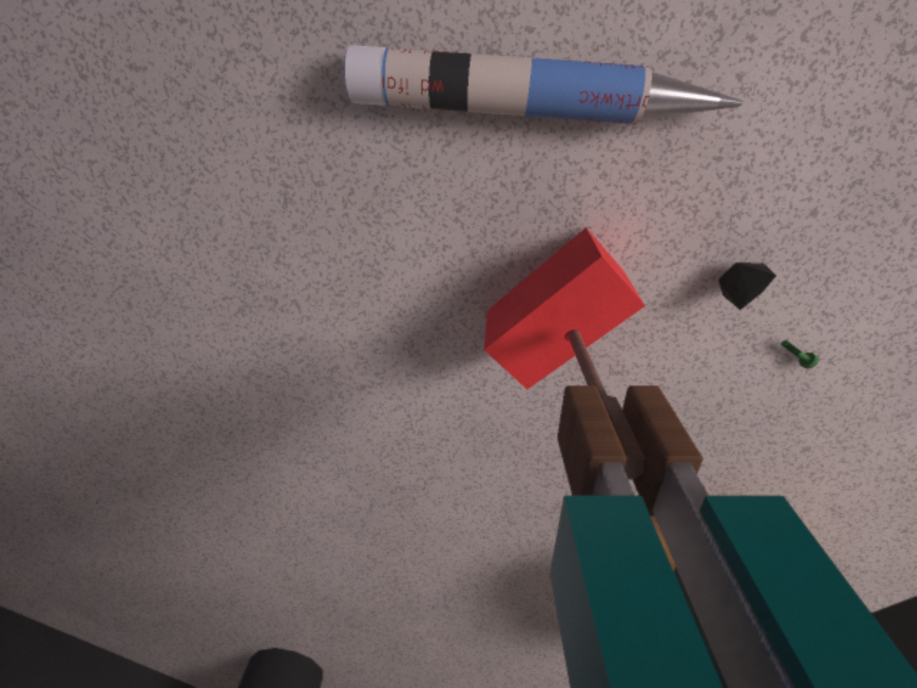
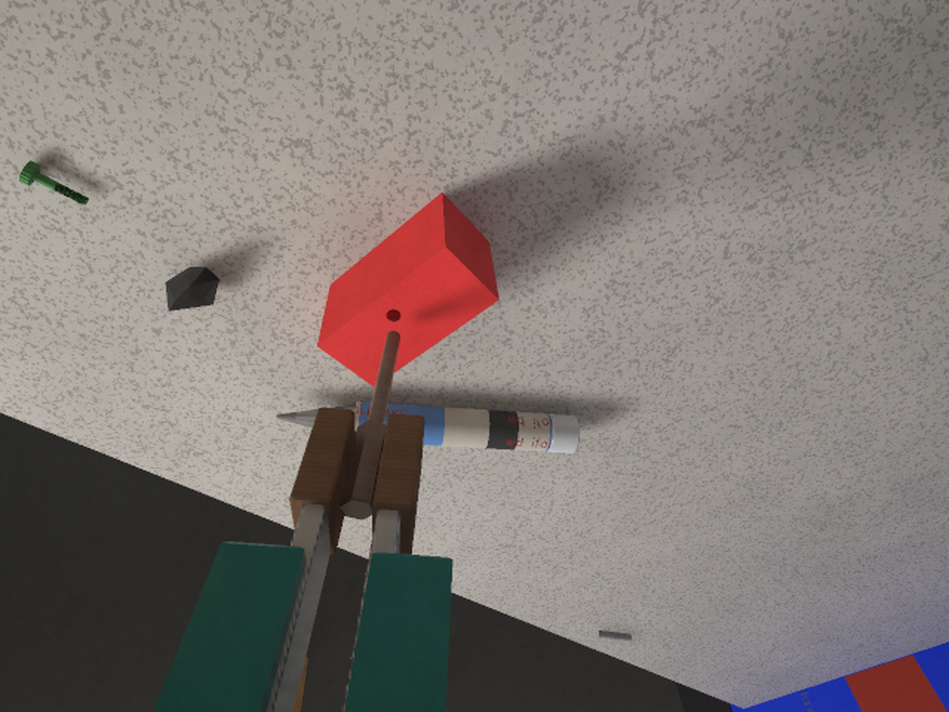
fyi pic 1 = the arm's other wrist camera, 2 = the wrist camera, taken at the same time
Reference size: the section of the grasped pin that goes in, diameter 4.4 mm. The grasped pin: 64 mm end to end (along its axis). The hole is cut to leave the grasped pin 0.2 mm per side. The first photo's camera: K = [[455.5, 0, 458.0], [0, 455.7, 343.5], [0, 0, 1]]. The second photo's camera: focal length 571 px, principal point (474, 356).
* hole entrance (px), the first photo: (571, 336)
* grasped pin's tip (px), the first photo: (573, 334)
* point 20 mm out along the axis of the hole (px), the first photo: (578, 365)
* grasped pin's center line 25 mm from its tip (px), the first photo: (590, 375)
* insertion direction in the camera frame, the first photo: [0.09, -0.50, 0.86]
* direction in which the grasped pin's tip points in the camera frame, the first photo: [0.00, -0.53, 0.85]
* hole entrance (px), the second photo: (393, 315)
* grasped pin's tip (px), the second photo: (393, 336)
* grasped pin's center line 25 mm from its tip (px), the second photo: (382, 391)
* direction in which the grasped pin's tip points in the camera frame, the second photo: [0.02, -0.63, 0.77]
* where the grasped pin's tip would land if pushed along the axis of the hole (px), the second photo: (394, 325)
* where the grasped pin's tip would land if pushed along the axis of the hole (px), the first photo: (571, 327)
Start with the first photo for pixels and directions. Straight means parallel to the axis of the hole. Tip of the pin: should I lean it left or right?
Right.
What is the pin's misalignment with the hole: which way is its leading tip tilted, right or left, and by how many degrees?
Left, 4 degrees
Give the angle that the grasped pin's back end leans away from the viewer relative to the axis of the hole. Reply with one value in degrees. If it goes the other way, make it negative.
3
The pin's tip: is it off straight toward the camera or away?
Toward, by 3°.
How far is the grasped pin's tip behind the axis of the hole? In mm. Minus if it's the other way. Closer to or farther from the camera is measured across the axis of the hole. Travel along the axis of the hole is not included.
-3.7
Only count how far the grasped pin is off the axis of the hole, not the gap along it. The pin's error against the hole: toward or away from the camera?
Toward
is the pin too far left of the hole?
no
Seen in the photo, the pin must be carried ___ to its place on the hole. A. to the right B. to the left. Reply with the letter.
B
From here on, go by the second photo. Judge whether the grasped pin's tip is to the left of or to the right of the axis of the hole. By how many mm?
0.4 mm right
